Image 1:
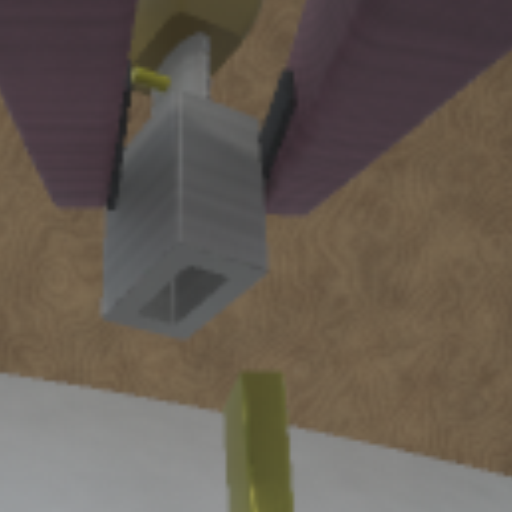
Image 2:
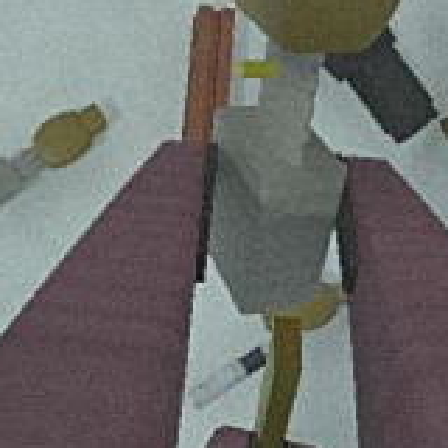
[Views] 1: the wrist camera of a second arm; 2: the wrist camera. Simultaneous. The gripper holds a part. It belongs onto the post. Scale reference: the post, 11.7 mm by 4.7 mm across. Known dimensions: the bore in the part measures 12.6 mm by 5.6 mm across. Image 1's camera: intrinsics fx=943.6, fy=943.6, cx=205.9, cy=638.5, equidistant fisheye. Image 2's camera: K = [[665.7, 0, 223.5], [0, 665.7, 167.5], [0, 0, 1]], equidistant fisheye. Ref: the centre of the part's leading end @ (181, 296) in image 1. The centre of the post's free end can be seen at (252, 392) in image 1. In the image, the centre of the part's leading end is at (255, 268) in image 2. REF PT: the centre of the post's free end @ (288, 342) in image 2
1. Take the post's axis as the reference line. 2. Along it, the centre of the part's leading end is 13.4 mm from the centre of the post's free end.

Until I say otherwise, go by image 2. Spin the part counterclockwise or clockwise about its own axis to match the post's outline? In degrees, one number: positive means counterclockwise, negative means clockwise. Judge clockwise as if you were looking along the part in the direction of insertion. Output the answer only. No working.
-22

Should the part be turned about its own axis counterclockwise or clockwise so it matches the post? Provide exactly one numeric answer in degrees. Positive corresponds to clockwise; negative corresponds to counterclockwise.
22
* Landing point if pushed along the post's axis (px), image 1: (186, 401)
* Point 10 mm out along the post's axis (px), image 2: (296, 301)

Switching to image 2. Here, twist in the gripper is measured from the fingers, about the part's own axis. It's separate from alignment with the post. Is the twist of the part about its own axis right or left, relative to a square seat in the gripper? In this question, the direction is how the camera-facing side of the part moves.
Right

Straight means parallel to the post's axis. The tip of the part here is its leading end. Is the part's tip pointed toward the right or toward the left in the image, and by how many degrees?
Toward the left, 2°
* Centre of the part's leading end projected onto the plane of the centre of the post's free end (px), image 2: (247, 325)
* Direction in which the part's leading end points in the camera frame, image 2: [-0.11, 0.84, 0.53]

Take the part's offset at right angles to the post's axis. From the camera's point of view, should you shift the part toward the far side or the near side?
The near side

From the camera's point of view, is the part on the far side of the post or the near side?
The far side
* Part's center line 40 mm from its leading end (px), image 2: (297, 20)
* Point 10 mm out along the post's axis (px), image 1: (246, 311)
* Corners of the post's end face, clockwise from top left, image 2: (273, 316), (300, 317), (303, 371), (274, 369)
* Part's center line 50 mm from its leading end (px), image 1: (179, 12)

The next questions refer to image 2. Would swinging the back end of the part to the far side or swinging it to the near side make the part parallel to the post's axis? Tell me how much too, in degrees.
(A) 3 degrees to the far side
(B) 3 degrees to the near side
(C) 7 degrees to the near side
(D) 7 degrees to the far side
B
